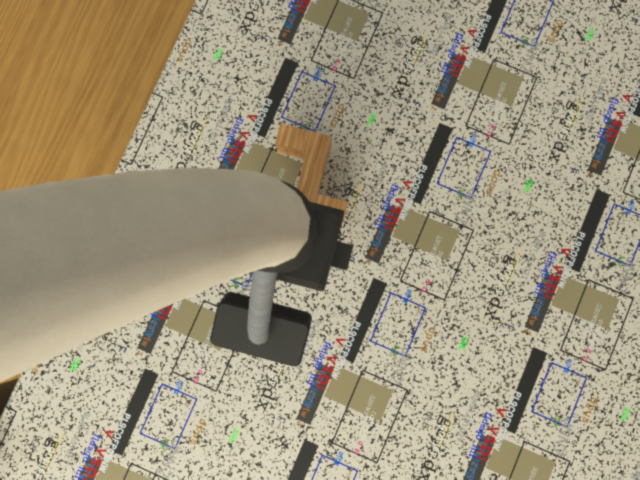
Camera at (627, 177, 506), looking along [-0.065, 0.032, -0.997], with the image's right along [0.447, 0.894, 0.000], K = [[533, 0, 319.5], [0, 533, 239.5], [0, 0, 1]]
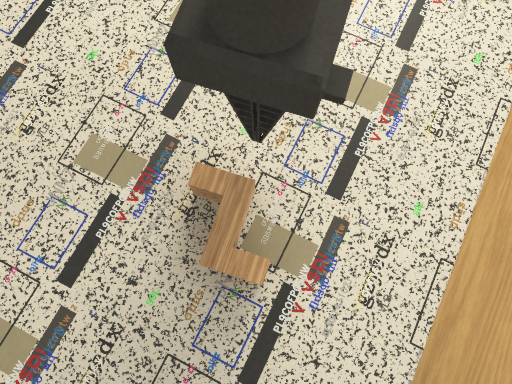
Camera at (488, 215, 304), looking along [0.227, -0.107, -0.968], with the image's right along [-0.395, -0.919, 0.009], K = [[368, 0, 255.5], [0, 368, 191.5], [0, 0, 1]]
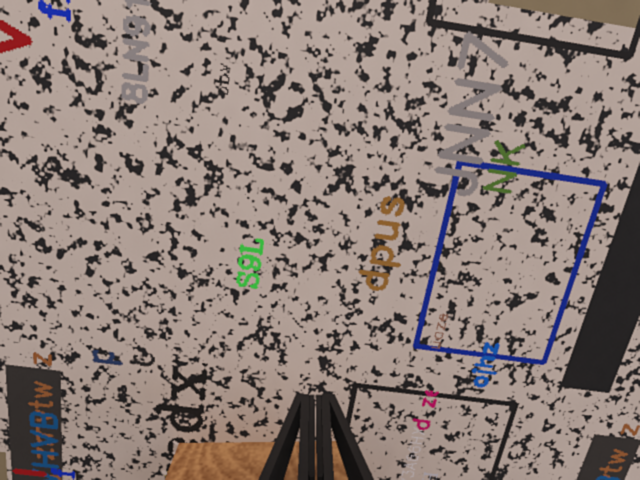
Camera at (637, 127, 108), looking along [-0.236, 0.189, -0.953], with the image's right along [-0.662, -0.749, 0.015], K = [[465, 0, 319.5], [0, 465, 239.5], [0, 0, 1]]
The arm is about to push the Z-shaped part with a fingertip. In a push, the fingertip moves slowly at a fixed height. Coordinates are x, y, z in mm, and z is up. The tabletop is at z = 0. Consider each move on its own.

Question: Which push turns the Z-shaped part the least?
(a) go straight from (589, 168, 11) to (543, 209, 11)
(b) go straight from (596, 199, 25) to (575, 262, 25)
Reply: (a)
